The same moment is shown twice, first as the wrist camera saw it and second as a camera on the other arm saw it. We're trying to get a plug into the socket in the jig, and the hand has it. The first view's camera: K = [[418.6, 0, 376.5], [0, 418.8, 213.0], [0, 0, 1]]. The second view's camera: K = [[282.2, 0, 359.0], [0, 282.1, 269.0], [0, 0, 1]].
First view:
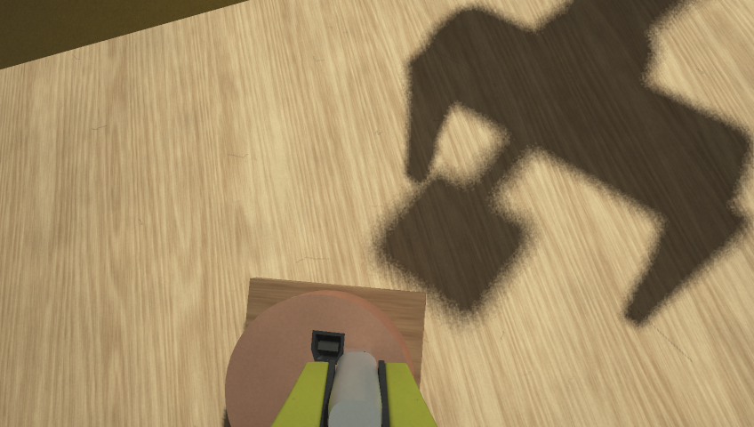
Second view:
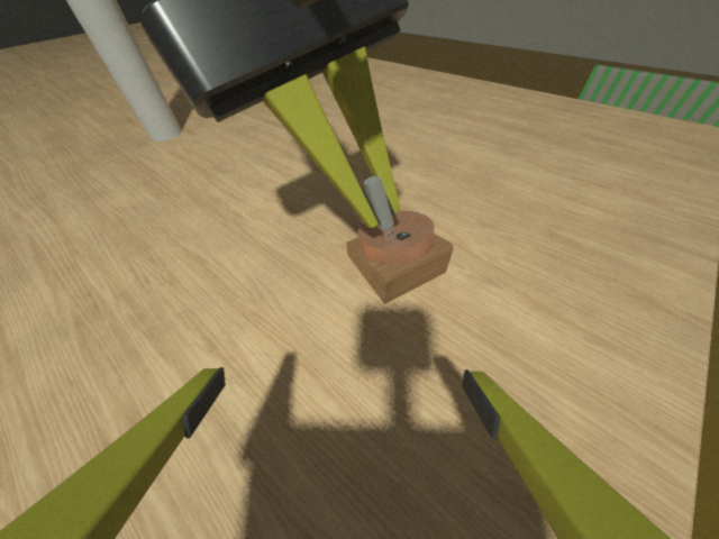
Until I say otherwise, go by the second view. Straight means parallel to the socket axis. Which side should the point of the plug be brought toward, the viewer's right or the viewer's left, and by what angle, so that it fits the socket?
The viewer's left, 8.1°
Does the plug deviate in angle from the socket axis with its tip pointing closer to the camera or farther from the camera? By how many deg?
5.4° farther
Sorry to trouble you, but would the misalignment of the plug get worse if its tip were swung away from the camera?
Yes
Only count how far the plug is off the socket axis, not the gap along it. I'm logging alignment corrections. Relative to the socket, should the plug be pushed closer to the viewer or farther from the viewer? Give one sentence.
It should be pushed farther from the viewer.
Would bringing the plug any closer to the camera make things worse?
Yes
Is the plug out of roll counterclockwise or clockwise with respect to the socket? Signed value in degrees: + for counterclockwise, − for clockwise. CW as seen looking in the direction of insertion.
3.2
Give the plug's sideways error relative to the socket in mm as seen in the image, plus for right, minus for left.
-10 mm
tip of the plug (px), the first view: [357, 360]
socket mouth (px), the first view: [327, 347]
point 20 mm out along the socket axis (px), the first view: [308, 364]
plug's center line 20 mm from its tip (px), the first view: [356, 381]
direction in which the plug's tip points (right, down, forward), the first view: [-0.04, 0.08, 1.00]
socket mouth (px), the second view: [402, 235]
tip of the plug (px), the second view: [389, 238]
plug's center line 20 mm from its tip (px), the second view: [382, 216]
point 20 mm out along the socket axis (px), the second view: [400, 211]
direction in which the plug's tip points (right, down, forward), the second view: [0.30, 0.70, 0.64]
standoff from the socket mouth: 1 mm
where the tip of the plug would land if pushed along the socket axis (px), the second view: [389, 239]
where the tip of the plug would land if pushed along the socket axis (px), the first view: [357, 359]
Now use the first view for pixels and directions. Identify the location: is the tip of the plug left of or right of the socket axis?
right
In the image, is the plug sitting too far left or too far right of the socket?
Right
